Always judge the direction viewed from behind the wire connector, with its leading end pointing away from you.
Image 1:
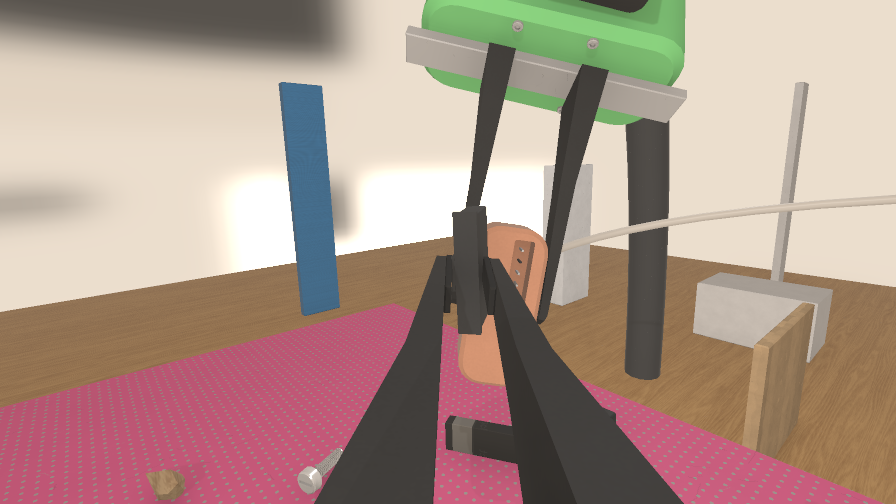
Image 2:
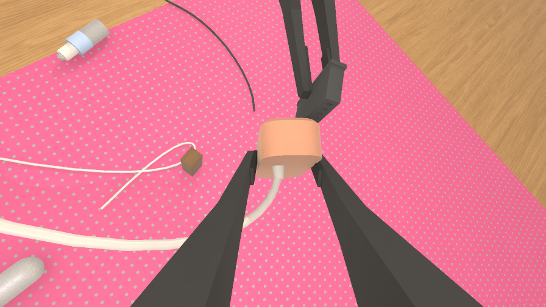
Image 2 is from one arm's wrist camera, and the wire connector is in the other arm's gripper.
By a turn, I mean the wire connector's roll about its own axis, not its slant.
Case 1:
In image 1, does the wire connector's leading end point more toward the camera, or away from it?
Away
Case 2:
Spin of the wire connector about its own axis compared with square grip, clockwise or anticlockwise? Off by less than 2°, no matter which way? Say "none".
Anticlockwise
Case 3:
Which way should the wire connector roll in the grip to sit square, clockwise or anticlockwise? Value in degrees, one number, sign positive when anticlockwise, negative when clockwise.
-5.9
